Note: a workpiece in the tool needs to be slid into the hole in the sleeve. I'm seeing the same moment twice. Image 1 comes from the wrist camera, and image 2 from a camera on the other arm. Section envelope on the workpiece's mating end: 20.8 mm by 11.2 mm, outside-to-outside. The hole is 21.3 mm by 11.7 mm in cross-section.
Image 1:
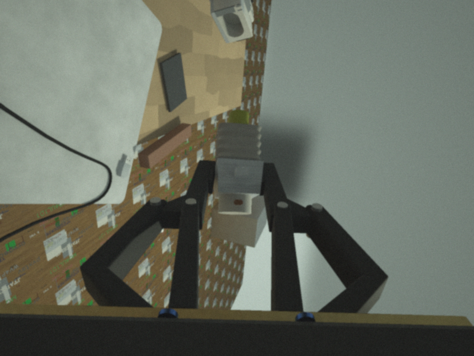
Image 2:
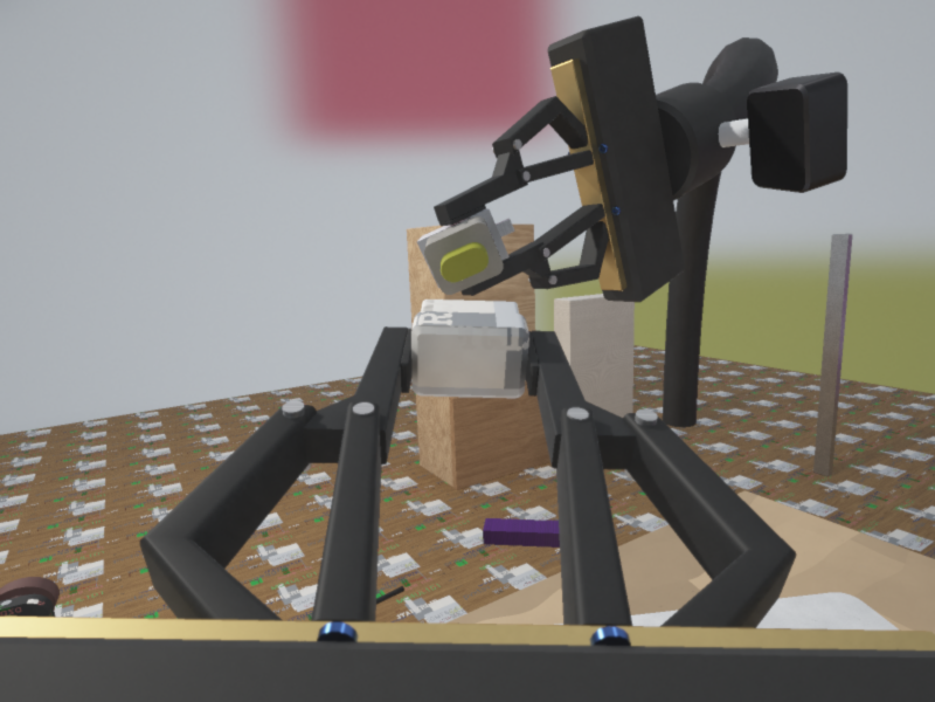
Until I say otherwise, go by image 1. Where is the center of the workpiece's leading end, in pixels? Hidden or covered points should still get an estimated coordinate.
[238, 116]
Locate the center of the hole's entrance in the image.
[232, 25]
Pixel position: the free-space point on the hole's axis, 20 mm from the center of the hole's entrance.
[234, 53]
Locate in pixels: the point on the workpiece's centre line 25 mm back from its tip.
[236, 157]
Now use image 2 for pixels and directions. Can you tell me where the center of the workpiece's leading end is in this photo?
[464, 265]
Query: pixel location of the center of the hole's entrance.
[469, 328]
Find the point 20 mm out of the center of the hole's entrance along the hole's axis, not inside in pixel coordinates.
[469, 304]
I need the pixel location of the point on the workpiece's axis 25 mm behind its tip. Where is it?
[463, 252]
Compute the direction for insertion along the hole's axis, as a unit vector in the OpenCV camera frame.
[0.01, 0.46, -0.89]
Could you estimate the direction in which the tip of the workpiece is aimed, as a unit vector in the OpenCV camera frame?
[0.03, 0.38, -0.93]
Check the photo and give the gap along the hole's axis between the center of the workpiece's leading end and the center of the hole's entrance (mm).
62
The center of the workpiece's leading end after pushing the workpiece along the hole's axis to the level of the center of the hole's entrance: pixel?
[463, 329]
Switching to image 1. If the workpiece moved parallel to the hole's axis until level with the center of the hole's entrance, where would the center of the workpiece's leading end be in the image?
[233, 27]
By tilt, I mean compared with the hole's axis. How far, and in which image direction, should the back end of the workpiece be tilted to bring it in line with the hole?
5° to the right
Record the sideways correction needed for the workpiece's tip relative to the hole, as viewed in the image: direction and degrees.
Left, 5°
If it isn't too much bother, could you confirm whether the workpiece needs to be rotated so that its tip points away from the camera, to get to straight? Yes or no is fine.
Yes
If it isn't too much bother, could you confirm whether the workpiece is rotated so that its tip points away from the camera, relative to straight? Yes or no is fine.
No
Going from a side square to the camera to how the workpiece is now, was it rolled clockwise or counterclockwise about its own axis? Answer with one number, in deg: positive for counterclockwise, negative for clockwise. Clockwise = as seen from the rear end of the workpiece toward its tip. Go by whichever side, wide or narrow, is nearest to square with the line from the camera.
-7
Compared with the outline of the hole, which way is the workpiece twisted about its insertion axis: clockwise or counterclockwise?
It's twisted clockwise.
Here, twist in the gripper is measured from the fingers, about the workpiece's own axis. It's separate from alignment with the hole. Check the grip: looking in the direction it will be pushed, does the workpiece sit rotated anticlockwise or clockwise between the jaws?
It sits rotated clockwise between the jaws.
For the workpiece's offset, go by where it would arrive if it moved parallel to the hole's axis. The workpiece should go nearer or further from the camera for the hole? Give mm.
Nearer, 2 mm.
